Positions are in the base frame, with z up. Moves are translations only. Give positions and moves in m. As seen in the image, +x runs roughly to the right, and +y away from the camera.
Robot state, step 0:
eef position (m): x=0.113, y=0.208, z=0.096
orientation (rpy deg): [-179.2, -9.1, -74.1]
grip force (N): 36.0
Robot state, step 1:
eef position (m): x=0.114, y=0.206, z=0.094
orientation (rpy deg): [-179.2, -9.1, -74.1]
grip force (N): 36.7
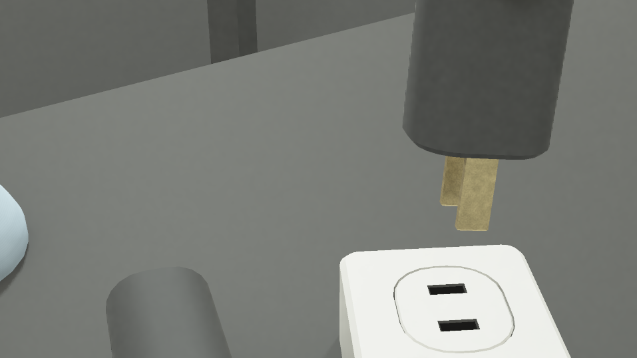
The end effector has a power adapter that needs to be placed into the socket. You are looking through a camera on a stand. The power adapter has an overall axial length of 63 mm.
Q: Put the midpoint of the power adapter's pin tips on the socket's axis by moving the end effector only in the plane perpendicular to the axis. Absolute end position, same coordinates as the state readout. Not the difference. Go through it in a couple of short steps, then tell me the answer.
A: Now at x=0.114, y=0.206, z=0.094
Move by x=-0.001, y=0.002, z=0.000
x: 0.114 - 0.001 = 0.113
y: 0.206 + 0.002 = 0.208
z: 0.094 + 0.000 = 0.094
Answer: x=0.113, y=0.208, z=0.094
